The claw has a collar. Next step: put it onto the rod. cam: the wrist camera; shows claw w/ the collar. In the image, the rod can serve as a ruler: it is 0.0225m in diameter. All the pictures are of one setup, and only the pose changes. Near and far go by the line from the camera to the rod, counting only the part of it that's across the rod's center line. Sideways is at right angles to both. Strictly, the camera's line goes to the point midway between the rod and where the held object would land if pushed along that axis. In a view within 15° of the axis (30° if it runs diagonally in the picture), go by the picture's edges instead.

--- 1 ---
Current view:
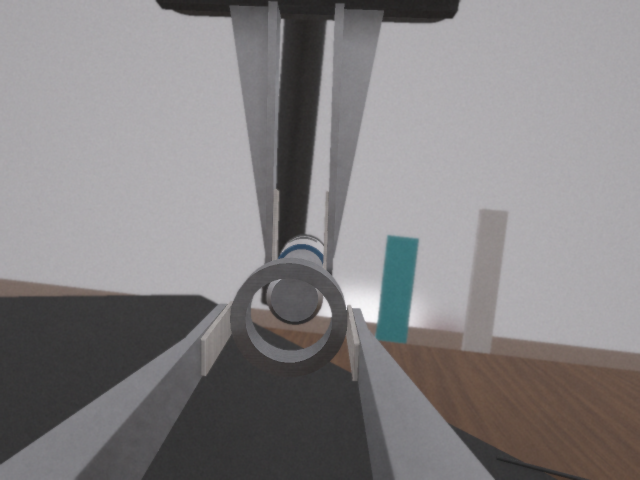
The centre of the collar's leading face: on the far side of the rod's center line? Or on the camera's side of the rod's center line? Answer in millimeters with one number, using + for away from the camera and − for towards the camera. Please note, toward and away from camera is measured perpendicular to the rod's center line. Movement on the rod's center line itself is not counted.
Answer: 0

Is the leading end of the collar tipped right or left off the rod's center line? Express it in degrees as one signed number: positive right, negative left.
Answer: 0

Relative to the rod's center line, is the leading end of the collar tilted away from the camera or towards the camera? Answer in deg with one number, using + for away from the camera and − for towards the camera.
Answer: 0

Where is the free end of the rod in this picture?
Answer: (294, 298)

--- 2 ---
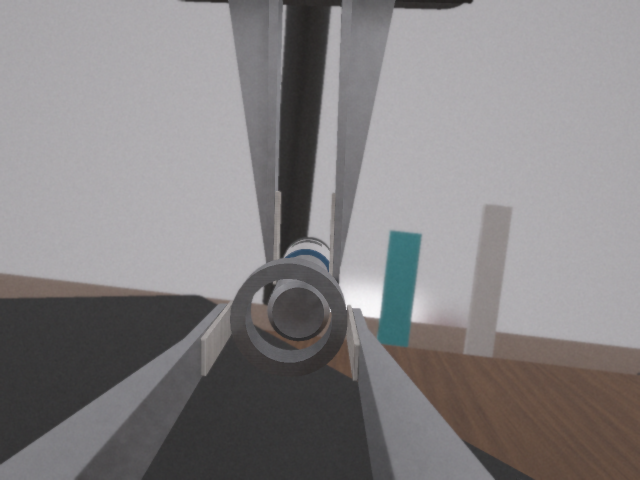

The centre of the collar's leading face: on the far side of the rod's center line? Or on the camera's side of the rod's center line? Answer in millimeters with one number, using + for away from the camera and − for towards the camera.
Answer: 0

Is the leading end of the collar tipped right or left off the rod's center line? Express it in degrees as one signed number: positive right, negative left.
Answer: 0

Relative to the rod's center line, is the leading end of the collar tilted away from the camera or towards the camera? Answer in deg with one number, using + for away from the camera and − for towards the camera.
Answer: 0

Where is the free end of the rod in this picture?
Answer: (298, 312)

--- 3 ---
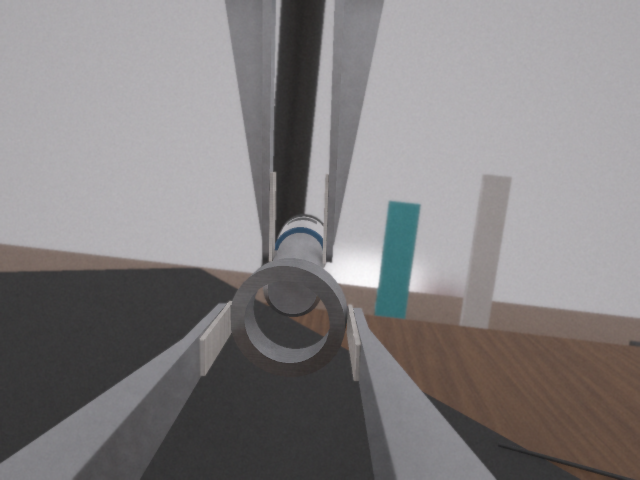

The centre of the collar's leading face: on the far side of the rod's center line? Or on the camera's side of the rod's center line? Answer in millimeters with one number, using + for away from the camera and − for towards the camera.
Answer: 4

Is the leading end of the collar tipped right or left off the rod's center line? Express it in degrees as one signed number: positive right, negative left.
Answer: 7

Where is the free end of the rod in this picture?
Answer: (292, 290)

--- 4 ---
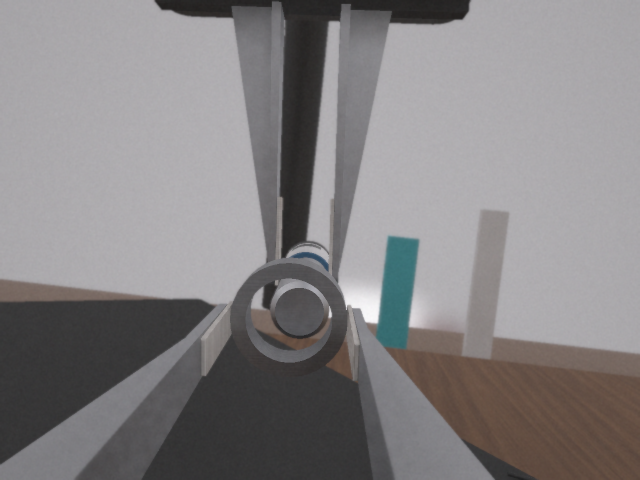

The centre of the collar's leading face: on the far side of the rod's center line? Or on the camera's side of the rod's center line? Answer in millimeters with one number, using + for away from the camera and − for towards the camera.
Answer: -2

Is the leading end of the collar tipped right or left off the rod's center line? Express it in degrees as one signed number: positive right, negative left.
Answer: 0

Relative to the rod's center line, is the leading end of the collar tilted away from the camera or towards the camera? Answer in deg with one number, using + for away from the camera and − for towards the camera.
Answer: 0

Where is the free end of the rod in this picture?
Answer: (299, 311)

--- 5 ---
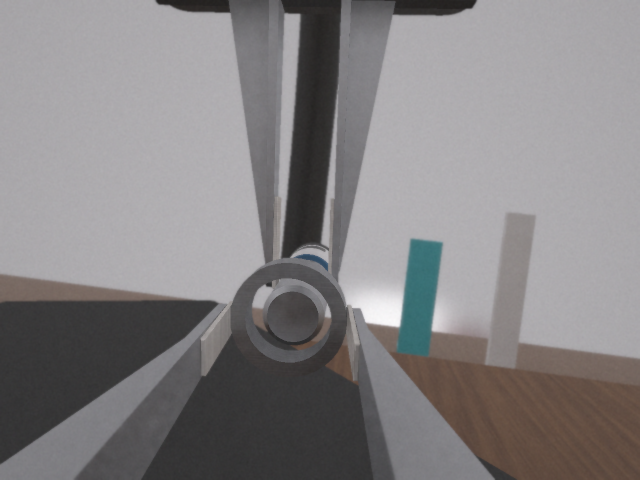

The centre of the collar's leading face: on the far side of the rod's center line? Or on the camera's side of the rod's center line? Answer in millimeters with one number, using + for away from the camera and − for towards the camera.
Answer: -2

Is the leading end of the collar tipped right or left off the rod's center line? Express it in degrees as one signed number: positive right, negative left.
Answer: 0

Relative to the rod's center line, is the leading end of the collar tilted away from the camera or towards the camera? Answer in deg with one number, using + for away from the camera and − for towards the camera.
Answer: 0

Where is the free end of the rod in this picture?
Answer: (292, 316)

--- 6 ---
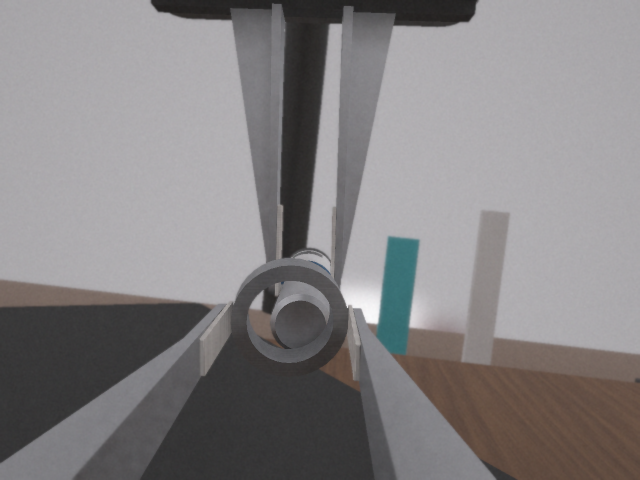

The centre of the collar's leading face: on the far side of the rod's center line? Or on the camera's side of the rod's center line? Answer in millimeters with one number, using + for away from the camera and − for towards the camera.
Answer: -6

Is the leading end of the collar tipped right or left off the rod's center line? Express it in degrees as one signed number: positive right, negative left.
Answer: -7

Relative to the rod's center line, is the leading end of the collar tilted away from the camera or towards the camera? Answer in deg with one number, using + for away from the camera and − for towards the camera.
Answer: -3

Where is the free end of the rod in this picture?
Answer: (300, 325)

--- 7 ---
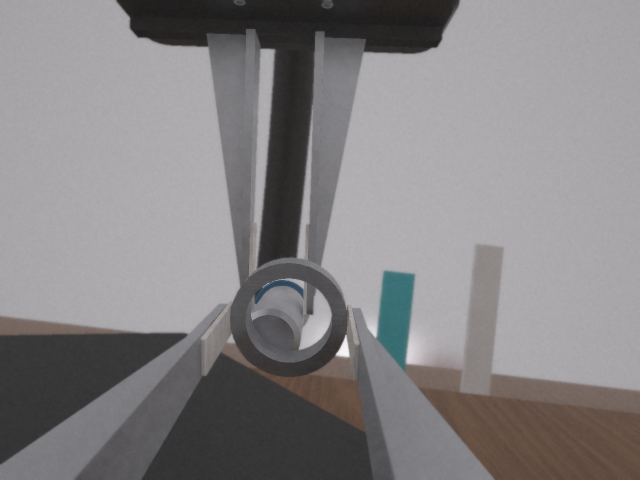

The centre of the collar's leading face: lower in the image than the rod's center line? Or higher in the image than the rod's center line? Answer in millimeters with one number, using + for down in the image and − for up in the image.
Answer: -11

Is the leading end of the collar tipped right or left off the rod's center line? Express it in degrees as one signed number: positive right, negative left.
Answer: 0

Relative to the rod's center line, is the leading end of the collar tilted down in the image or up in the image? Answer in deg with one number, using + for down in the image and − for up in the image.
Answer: -4

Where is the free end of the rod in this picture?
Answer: (268, 340)

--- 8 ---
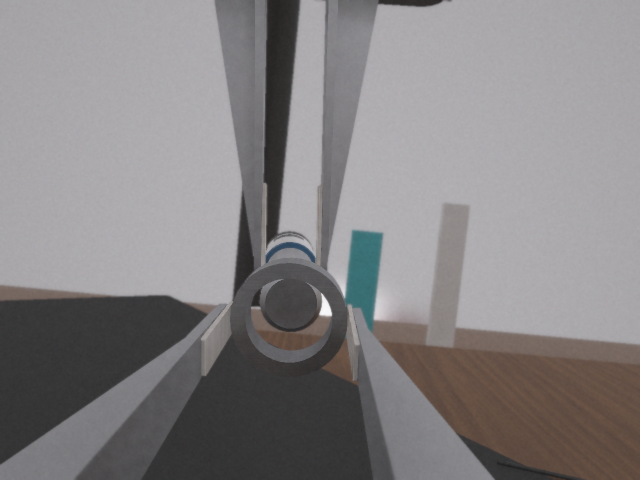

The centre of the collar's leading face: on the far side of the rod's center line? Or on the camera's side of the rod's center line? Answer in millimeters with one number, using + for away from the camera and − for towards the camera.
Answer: 2

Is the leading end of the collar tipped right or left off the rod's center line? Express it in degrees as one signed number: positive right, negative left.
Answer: 5

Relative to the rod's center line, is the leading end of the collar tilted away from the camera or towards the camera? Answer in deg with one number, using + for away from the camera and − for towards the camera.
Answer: 1

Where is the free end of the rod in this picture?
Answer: (291, 303)
